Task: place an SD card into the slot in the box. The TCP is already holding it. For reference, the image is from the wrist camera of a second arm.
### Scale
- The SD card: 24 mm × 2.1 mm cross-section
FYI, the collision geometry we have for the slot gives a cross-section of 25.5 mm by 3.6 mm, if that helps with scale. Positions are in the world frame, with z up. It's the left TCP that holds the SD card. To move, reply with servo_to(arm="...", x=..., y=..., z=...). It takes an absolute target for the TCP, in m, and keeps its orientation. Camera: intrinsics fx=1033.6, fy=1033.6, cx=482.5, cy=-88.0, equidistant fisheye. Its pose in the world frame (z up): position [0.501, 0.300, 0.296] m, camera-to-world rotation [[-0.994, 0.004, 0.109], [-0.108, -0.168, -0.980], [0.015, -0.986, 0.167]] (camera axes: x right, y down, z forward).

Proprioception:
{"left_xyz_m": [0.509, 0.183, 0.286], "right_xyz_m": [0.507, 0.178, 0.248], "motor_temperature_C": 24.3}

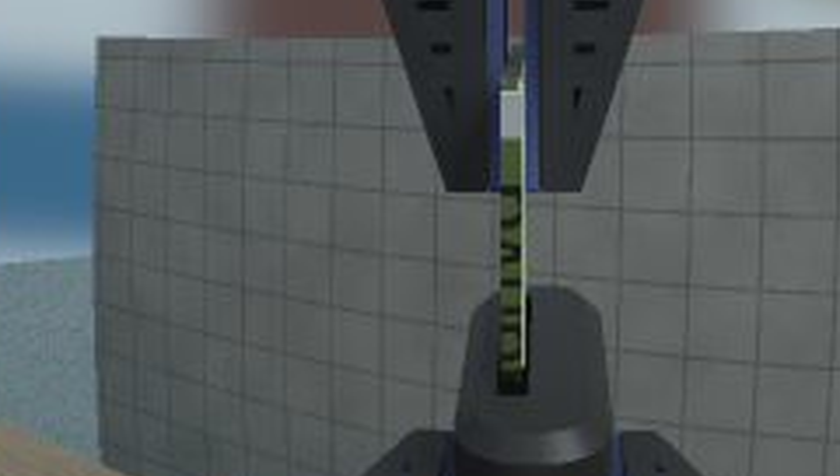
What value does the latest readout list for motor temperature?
24.3 C

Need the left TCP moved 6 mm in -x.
servo_to(arm="left", x=0.503, y=0.183, z=0.286)
